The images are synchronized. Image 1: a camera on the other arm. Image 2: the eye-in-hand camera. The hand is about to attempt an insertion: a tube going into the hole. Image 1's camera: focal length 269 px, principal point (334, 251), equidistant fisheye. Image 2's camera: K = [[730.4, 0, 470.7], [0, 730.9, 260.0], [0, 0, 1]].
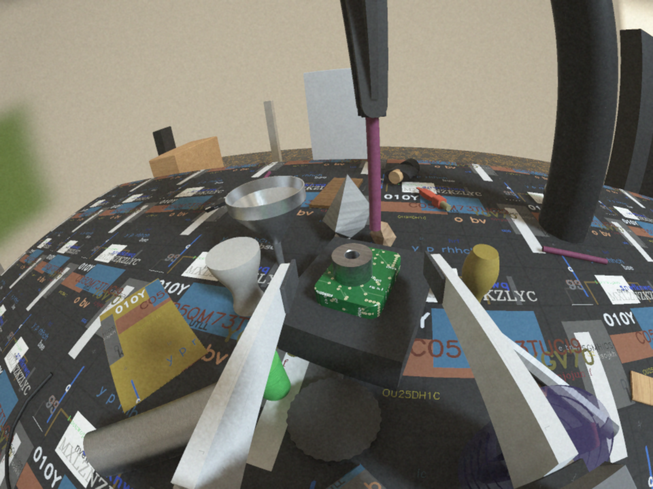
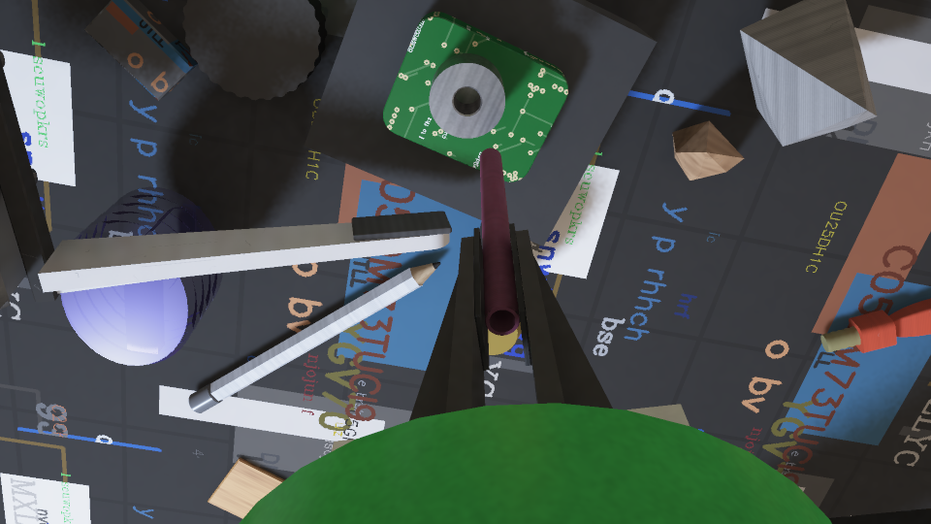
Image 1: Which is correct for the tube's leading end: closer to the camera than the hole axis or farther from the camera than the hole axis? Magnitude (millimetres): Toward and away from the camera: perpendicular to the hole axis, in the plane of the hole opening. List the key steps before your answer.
Image 1: tip at (375, 228), hole at (352, 254)
Image 2: tip at (490, 158), hole at (467, 101)
Let g be the gap along the axis, d the offset away from image 1's camera, and s the offset to the right in image 1
s ≈ 12.8 mm
In image 1 it looks 13.0 mm out along the axis: 0.82 g + 0.58 d - 0.03 s = 13.0
In image 2 it looks 6.9 mm across the axis (right is positive): 1.0 d - 0.03 s = 6.9
Solving: g = 11.2 mm, d = 7.3 mm
=> Farther, 7.3 mm
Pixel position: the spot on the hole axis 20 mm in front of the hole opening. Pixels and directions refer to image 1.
(350, 221)
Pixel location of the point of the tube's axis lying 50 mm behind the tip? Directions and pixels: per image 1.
(372, 134)
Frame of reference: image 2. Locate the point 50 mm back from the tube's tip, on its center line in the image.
(496, 233)
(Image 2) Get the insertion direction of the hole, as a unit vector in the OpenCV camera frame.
[0.00, -0.45, 0.89]
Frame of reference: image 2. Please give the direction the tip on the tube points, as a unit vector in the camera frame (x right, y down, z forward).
[0.00, -0.45, 0.89]
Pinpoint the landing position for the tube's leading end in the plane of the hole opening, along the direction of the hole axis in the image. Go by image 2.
(489, 146)
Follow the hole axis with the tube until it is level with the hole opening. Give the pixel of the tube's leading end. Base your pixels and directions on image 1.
(375, 246)
